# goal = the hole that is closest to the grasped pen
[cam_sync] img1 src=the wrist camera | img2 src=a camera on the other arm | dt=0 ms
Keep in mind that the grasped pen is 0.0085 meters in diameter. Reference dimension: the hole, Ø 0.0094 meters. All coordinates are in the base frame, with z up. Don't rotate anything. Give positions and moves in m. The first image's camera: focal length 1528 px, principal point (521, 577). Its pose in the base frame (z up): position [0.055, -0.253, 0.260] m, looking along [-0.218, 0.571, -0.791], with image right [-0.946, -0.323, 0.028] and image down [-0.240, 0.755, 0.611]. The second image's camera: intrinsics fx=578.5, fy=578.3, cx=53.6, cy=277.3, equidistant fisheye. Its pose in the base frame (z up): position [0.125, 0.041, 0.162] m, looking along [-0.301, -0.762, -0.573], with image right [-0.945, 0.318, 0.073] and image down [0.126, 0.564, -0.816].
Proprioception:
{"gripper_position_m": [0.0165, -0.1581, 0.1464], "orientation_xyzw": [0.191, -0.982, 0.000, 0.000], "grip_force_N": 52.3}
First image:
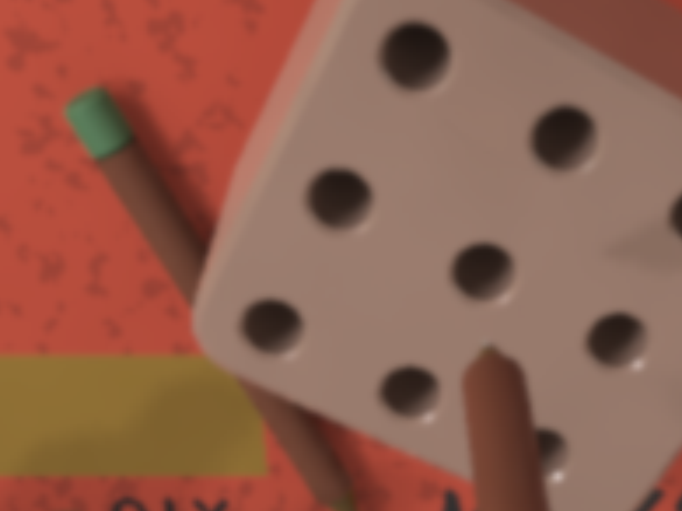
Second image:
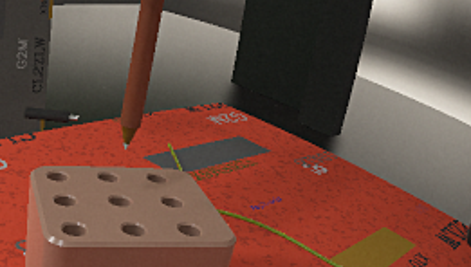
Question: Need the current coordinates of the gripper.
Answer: [0.0165, -0.1581, 0.1464]

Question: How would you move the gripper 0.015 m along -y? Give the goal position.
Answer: [0.0165, -0.1731, 0.1464]

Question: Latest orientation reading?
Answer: [0.191, -0.982, 0.000, 0.000]
